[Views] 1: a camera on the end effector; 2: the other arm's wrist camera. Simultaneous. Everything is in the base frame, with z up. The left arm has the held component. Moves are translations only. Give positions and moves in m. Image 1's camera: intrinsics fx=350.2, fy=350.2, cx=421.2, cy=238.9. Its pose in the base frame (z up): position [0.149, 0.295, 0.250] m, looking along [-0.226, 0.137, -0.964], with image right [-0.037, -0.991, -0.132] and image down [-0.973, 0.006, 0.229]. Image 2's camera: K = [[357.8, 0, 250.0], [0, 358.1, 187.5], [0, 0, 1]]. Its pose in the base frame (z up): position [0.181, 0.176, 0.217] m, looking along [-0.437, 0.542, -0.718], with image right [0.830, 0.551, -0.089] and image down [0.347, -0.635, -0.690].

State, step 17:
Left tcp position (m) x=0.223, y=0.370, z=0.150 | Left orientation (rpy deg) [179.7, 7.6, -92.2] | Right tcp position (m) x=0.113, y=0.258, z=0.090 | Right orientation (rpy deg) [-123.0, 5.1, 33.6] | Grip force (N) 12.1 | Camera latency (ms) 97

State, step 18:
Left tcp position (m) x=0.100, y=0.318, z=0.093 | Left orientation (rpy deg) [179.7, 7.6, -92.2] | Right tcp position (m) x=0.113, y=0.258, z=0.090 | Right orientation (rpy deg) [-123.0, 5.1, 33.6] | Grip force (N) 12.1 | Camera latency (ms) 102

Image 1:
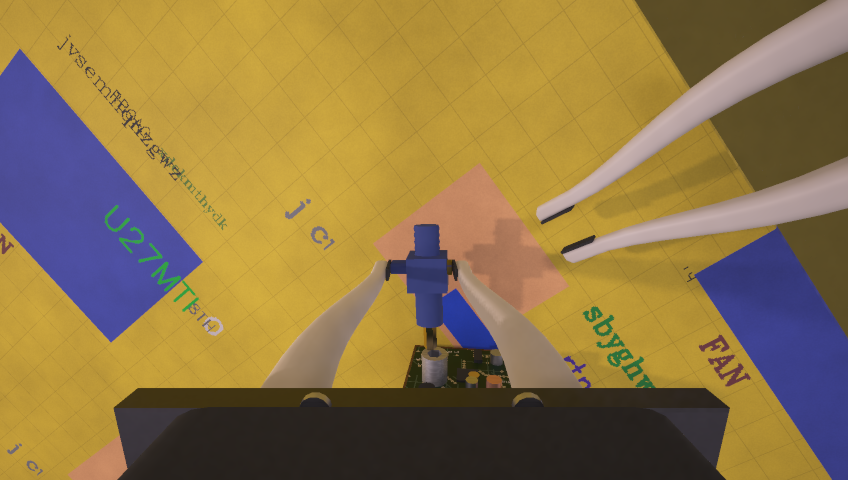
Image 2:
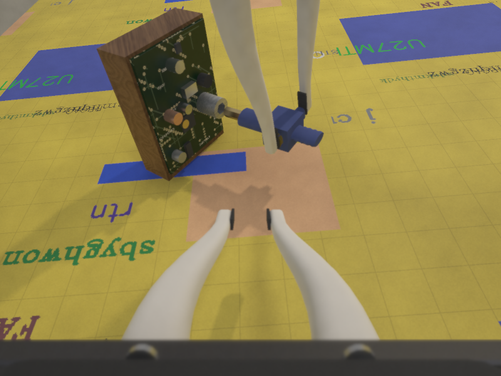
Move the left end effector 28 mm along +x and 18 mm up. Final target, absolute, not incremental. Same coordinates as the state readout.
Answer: x=0.128, y=0.318, z=0.111
